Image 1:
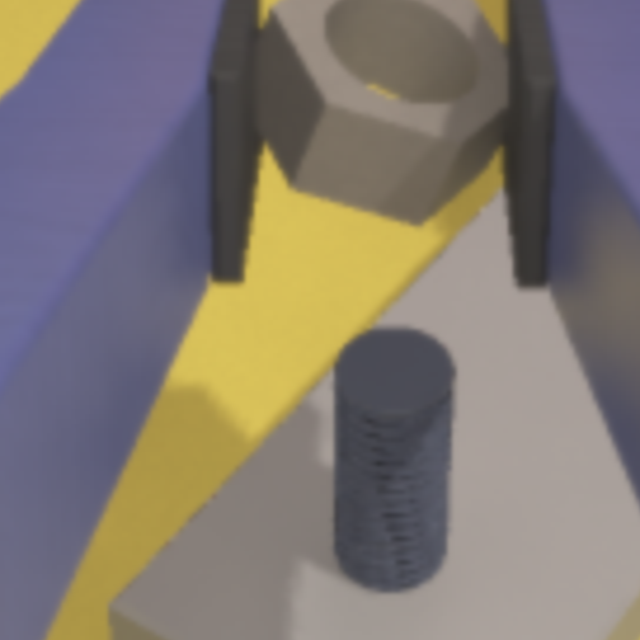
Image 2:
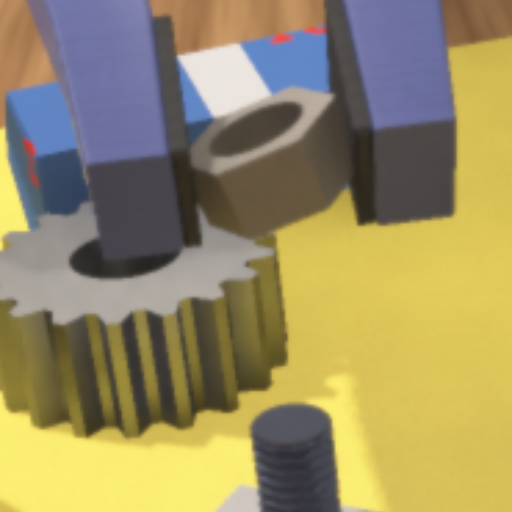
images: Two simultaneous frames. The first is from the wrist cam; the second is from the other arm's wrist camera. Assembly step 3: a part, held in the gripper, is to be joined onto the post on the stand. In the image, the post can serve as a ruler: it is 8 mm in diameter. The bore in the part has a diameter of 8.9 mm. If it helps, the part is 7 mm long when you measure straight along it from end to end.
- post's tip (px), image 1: x=394, y=367
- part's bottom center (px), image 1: x=362, y=134
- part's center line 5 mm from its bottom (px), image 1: x=391, y=70
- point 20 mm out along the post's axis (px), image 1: x=400, y=129
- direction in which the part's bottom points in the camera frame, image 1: [-0.34, 0.66, 0.67]
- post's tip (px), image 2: x=290, y=422
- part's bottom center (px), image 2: x=287, y=196
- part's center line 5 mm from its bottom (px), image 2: x=264, y=147
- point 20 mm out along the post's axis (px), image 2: x=267, y=226
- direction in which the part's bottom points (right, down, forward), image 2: [0.38, 0.77, 0.52]
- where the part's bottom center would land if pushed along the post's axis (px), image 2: x=310, y=407
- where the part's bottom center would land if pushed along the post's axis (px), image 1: x=360, y=393

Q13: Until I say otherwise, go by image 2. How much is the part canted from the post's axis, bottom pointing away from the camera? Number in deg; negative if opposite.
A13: 0

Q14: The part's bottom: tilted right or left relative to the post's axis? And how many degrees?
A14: right, 18 degrees

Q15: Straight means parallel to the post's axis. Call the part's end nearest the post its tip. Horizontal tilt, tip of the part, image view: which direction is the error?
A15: Right

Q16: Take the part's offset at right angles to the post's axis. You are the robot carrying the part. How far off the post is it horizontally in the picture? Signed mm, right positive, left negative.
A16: +2 mm

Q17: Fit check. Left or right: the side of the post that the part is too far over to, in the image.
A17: Right

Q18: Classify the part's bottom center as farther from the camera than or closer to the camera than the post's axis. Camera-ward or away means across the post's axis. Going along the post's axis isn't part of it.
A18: farther

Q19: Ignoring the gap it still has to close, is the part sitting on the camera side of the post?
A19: No

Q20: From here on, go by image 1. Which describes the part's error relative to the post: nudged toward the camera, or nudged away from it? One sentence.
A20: It's nudged toward the camera.

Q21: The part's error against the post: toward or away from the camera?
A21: Toward
